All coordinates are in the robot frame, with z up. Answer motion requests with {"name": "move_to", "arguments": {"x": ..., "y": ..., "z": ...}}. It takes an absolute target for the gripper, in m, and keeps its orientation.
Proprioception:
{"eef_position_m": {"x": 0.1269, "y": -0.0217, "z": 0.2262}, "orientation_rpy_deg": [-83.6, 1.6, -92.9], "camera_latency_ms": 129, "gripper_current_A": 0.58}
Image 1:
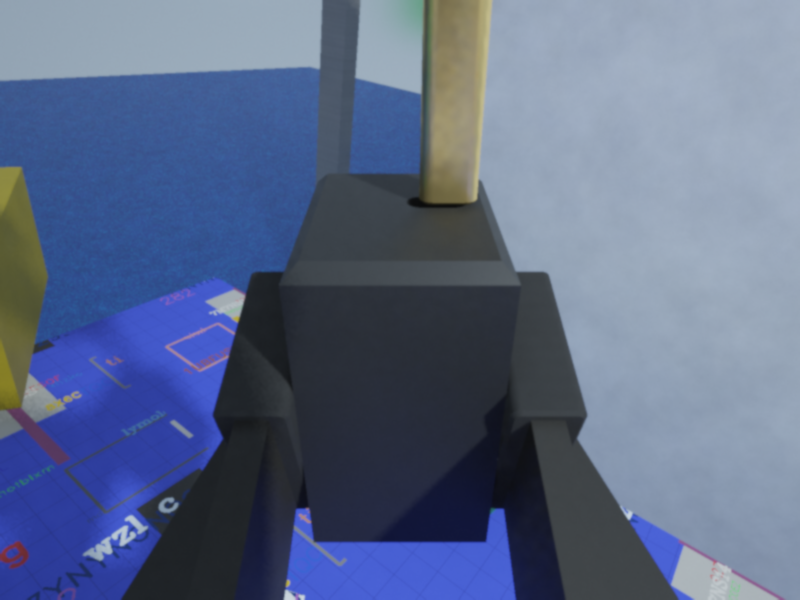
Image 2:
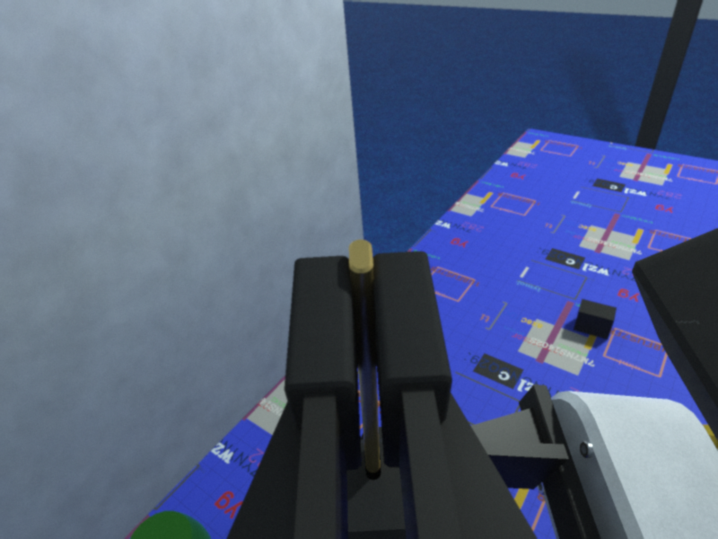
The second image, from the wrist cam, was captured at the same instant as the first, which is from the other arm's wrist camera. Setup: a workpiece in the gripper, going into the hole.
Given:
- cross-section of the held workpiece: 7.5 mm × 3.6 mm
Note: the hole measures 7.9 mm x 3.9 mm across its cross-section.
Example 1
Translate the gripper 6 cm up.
{"name": "move_to", "arguments": {"x": 0.1269, "y": -0.0217, "z": 0.2862}}
